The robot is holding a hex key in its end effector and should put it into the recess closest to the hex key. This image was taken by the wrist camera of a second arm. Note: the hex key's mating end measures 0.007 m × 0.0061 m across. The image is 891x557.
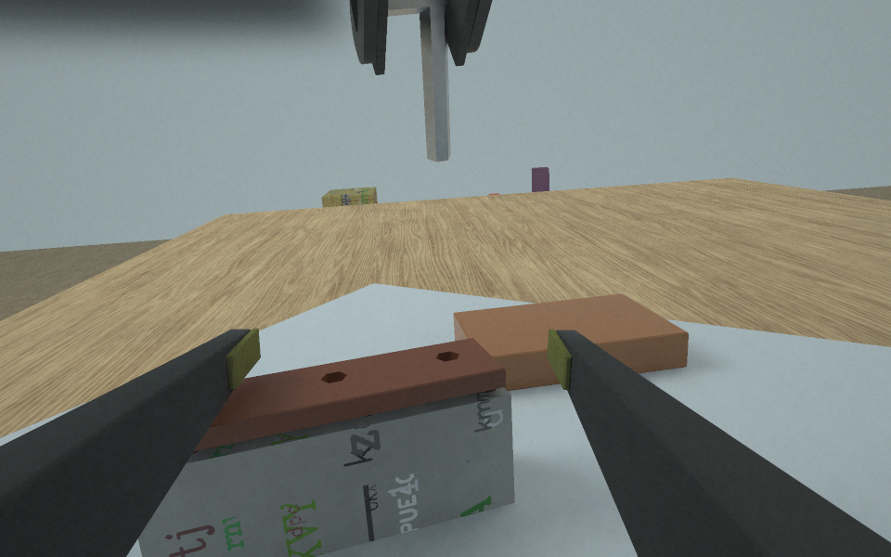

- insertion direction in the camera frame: [0.06, 0.96, 0.26]
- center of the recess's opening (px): [447, 356]

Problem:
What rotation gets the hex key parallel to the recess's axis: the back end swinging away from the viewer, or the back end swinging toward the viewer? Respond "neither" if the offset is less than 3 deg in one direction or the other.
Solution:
away
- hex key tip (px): [439, 158]
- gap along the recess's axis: 61.0 mm

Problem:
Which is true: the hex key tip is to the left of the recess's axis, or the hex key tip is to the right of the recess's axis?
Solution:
right

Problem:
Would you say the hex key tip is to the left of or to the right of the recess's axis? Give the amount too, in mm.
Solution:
1.2 mm right

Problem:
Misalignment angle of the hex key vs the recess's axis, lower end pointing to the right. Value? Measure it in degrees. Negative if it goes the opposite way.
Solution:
-1.2

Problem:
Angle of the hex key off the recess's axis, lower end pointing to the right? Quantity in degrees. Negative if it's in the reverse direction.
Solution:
-1.2
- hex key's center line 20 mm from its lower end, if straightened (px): [434, 83]

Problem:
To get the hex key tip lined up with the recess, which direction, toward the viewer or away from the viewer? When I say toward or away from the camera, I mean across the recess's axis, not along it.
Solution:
away

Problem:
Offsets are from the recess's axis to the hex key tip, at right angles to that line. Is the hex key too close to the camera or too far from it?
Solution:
Too close
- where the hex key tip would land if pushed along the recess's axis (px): [451, 357]
